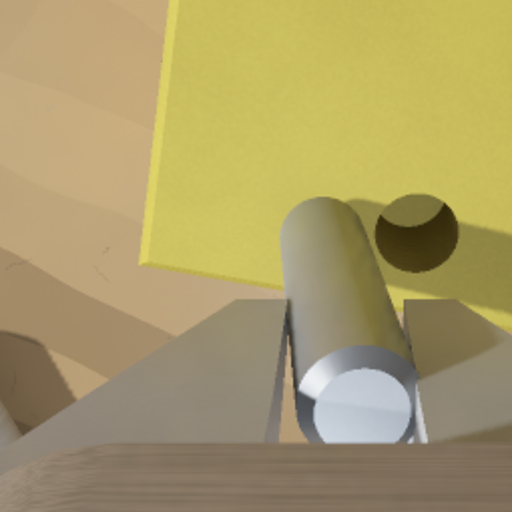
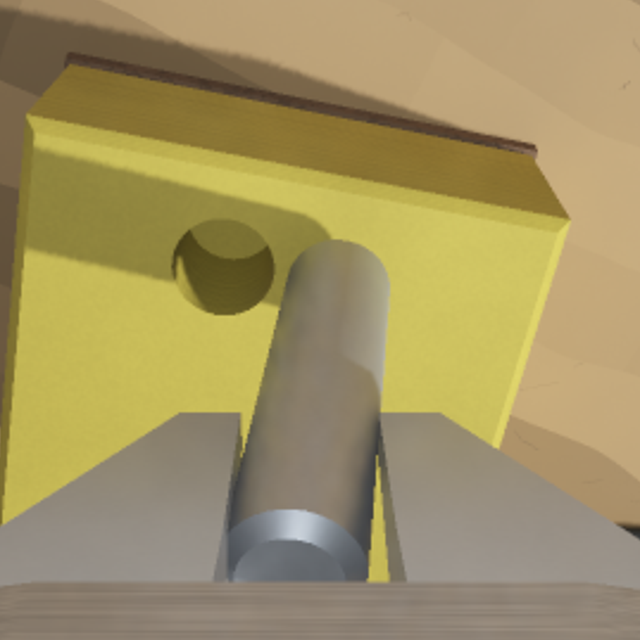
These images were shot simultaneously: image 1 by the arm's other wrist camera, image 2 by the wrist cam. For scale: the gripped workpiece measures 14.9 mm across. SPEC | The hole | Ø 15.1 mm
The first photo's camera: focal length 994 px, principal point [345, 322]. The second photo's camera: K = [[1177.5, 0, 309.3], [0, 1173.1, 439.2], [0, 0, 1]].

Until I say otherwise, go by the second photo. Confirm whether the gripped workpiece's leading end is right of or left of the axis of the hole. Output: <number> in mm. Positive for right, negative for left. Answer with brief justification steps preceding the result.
Leading end at [339, 282], hole at [223, 268]
Gap along the axis ≈ 3.2 mm
Pushed straight in, it lands at [338, 274]
Its miss has a component of 115.5 px right
Scale that way ≈ 6.8 px/mm
Offset = 115.5 / 6.8 = 17.0 mm
Answer: 17.0
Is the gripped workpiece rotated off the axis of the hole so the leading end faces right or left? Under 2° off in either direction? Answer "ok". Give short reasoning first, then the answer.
Leading end at [339, 282]
50 mm back along its center line: [307, 475]
If it were straight, that would be at [349, 451]
The difference has a component of 39.0 px left
At about 9.21 px/mm, that's 39.0 / 9.21 = 4.2 mm
Its rear end leans asin(4.2 / 50) = 5° that way, so its leading end points right
Answer: right
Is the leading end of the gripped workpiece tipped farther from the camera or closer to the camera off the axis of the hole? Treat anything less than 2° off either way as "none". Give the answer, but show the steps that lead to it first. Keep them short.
Leading end at [339, 282]
50 mm back along its center line: [307, 475]
If it were straight, that would be at [349, 451]
The difference has a component of 27.8 px farther from the camera
At about 7.96 px/mm, that's 27.8 / 7.96 = 3.5 mm
Its rear end leans asin(3.5 / 50) = 4° that way, so its leading end points closer to the camera
Answer: closer
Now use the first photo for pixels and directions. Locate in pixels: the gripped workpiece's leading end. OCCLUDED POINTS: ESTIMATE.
[321, 235]
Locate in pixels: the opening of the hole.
[416, 233]
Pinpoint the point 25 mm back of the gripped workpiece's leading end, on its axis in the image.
[332, 282]
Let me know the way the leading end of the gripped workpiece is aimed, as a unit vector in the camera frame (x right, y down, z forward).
[-0.09, -0.37, 0.92]
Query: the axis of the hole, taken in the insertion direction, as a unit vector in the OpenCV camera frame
[0.00, -0.43, 0.90]
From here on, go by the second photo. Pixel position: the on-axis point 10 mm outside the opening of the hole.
[218, 293]
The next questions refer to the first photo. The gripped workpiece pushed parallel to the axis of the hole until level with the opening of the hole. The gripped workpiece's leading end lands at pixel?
[322, 228]
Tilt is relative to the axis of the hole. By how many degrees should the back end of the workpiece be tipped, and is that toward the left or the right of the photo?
5°, toward the left.
